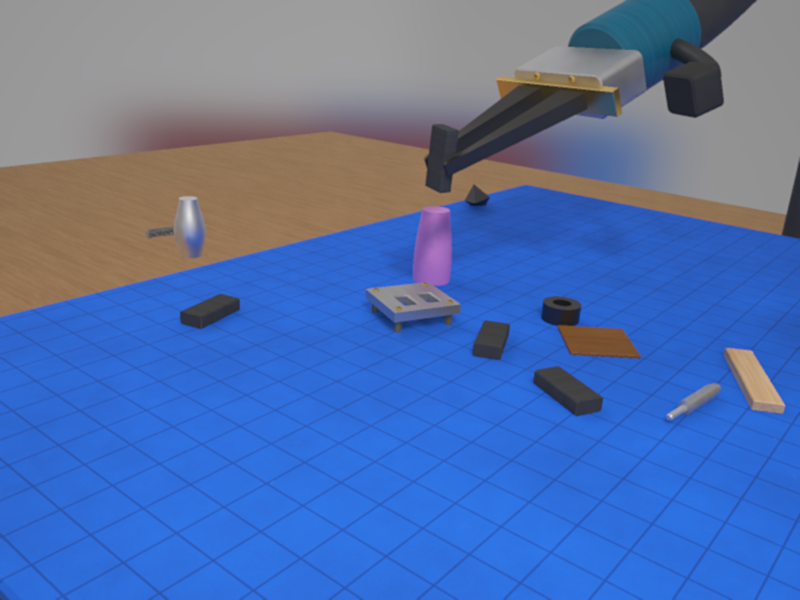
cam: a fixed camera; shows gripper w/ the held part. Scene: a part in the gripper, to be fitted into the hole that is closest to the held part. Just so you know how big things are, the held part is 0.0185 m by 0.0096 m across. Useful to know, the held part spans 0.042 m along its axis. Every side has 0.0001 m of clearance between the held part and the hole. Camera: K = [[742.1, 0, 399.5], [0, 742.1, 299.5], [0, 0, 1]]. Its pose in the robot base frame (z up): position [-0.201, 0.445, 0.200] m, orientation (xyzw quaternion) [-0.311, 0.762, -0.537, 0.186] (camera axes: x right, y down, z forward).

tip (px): (437, 188)
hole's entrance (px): (428, 297)
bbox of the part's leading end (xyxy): [424, 184, 450, 193]
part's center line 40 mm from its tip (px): (445, 129)
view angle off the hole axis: 70 deg
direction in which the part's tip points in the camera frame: [-0.10, 0.90, 0.43]
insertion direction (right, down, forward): [-0.05, 0.93, 0.35]
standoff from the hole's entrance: 77.7 mm
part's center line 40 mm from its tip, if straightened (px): (441, 128)
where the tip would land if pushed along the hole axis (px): (430, 296)
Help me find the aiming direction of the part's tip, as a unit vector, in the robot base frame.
[0.09, -0.03, -1.00]
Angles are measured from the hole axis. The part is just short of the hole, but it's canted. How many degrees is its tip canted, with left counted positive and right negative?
+3°
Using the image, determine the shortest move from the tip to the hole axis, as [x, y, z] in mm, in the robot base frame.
[0.4, 0.9, 0.0]
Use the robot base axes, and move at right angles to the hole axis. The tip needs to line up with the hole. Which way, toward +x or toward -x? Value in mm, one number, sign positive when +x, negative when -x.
0.4
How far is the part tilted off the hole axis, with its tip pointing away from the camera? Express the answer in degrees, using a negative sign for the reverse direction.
4
